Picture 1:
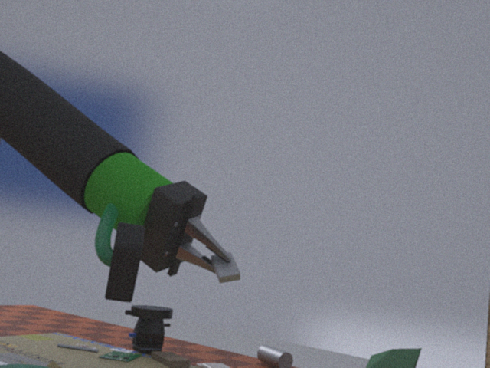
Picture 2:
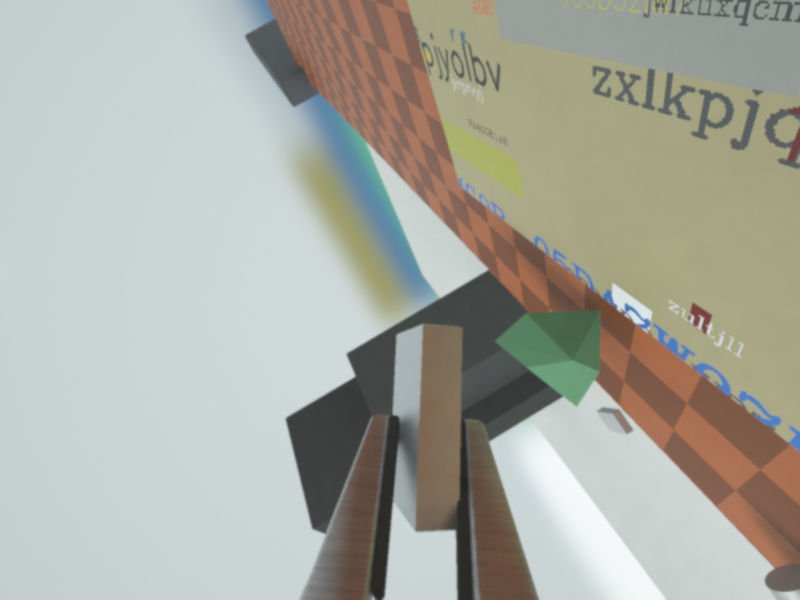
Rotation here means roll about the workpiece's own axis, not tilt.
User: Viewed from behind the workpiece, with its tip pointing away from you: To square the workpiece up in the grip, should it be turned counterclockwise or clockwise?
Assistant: Counterclockwise
